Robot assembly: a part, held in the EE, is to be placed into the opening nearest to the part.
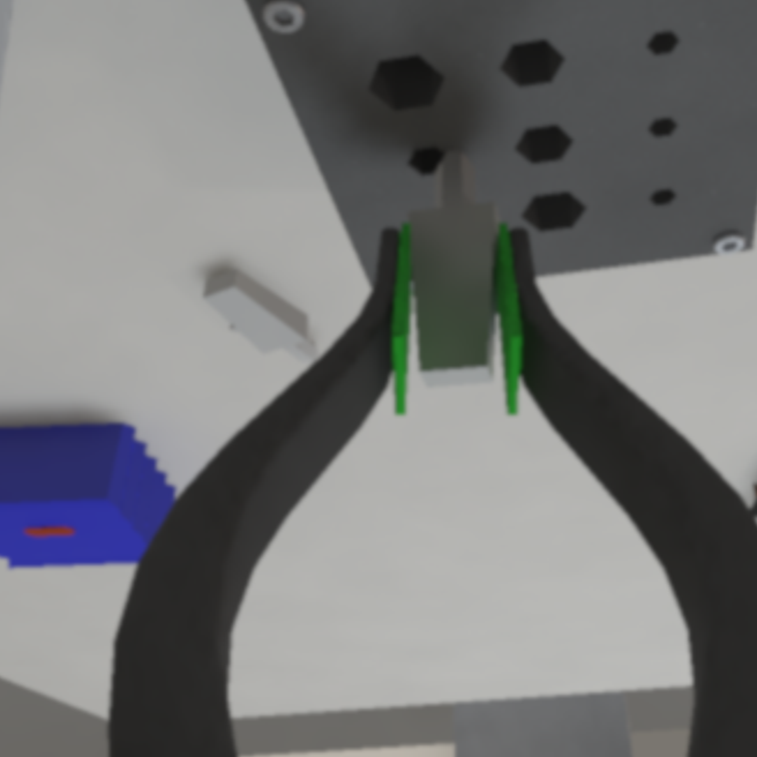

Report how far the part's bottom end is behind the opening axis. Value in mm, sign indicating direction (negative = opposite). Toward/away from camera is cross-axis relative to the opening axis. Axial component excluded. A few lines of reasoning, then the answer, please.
Tip at [454, 156], opening at [429, 161]
Gap along the axis ≈ 0.6 mm
Pushed straight in, it lands at [454, 154]
Its miss has a component of 6.3 px toward the viewer
Scale that way ≈ 3.87 px/mm
Offset = 6.3 / 3.87 = 1.6 mm
=> -1.6
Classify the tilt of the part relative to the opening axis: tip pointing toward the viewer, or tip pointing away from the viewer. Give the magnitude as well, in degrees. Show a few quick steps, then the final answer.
Tip at [454, 156]
30 mm back along its center line: [455, 305]
If it were straight, that would be at [460, 296]
The difference has a component of 9.3 px away from the viewer
At about 3.58 px/mm, that's 9.3 / 3.58 = 2.6 mm
Its back end leans asin(2.6 / 30) = 5° that way, so its tip points toward the viewer
=> Toward, 5 degrees
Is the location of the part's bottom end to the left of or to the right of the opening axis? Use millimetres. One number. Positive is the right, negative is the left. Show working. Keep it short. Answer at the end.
Tip at [454, 156], opening at [429, 161]
Gap along the axis ≈ 0.6 mm
Pushed straight in, it lands at [454, 154]
Its miss has a component of 25.7 px to the right
Scale that way ≈ 5.62 px/mm
Offset = 25.7 / 5.62 = 4.6 mm
=> +4.6
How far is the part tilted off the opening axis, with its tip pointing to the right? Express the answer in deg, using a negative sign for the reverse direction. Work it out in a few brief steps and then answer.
Tip at [454, 156]
30 mm back along its center line: [455, 305]
If it were straight, that would be at [460, 296]
The difference has a component of 4.7 px to the left
At about 6.34 px/mm, that's 4.7 / 6.34 = 0.7 mm
Its back end leans asin(0.7 / 30) = 1° that way, so its tip points to the right
=> +1
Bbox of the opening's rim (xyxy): [409, 147, 449, 174]
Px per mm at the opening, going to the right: 5.6
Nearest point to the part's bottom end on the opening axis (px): [429, 163]
